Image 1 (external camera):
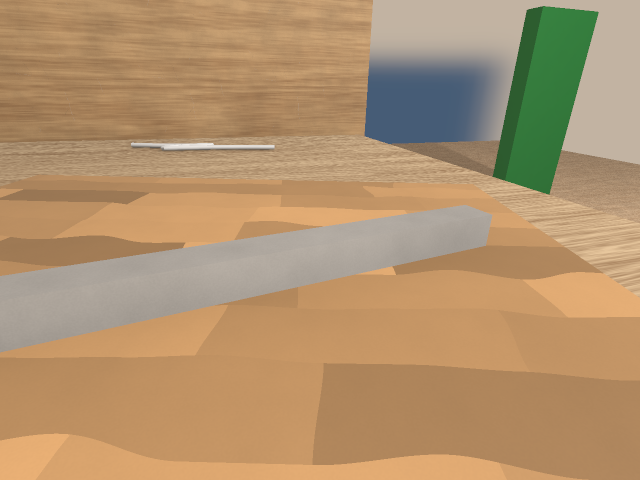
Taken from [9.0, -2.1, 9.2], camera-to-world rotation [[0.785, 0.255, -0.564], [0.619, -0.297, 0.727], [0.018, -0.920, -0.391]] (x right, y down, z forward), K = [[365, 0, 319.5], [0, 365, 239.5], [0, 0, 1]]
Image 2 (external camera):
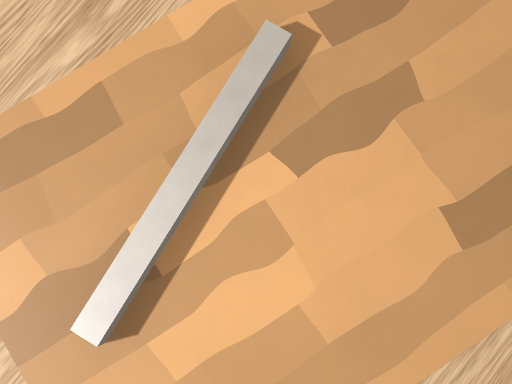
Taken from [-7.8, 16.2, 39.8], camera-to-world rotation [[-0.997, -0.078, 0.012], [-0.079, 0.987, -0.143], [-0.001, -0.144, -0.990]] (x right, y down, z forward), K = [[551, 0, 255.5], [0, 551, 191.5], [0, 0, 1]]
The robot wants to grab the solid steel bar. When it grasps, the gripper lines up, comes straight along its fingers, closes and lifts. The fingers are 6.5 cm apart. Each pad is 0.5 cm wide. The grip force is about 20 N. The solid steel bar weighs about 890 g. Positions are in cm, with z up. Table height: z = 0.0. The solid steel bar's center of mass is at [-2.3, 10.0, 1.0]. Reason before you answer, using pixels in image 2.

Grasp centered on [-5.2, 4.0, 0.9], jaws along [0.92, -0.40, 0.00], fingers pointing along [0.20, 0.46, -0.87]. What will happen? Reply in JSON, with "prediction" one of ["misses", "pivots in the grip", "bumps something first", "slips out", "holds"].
Open fingertips: [194, 81] and [272, 121]
Their height above the table: 0.9 cm
Way in: clear.
The fingers overlap it by 1.5 cm from their tips.
Width at the pads: 2.1 cm
Once gripped, the pads press on it head-on.
Weight: about 890 g
Center of mass: [187, 178]
That's more twist than the pads can resist.
Answer: {"prediction": "pivots in the grip"}
